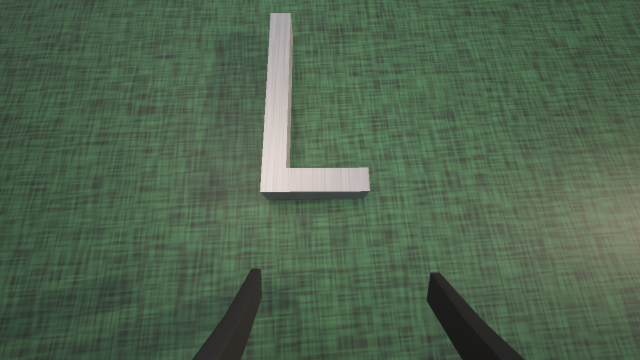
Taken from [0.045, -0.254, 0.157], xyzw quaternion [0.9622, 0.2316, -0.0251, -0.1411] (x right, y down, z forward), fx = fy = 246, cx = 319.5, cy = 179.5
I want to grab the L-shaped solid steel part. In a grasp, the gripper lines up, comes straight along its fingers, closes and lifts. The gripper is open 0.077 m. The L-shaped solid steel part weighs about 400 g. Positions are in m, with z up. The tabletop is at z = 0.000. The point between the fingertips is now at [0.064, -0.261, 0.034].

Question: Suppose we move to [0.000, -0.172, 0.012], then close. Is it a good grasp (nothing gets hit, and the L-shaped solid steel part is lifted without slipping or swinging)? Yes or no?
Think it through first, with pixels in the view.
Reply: Open fingertips: [254, 105] and [368, 108]
Their height above the table: 0.012 m
Way in: clear.
The fingers overlap it by 0.014 m from their tips.
Width at the pads: 0.014 m
Once gripped, the pads press on it head-on.
Weight: about 400 g
Center of mass: [291, 121]
The pads can hold that.
Answer: Yes
